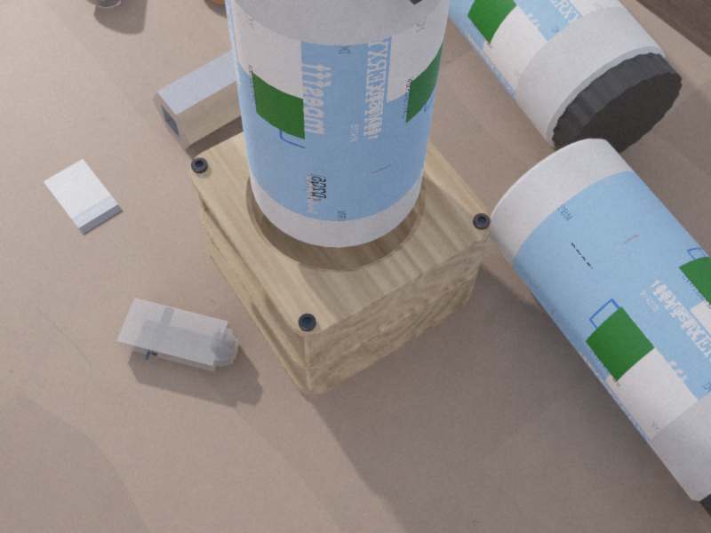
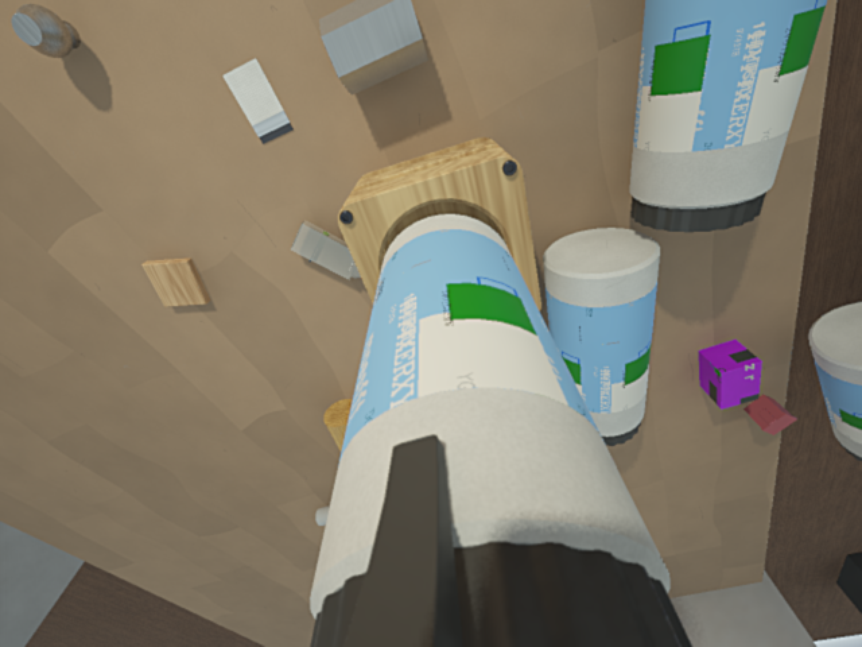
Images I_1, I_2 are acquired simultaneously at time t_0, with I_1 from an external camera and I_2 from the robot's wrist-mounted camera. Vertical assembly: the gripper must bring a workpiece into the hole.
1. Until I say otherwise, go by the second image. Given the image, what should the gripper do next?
It's lined up and straight, so slide it straight in.

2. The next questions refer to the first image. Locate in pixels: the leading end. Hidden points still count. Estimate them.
(336, 175)

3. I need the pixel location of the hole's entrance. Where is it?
(336, 192)

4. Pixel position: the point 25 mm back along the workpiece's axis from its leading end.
(336, 135)

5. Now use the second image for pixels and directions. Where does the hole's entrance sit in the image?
(445, 266)

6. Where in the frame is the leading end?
(447, 278)

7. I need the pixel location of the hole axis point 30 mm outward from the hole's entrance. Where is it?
(449, 296)

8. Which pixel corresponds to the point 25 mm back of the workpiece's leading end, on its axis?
(450, 305)

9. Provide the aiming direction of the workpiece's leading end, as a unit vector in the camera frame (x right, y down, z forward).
[-0.02, -0.56, 0.83]

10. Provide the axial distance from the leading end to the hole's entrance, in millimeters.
12.0

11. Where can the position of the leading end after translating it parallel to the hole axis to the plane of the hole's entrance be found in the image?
(445, 267)

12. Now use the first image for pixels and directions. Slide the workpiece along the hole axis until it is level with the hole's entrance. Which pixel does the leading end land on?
(336, 192)
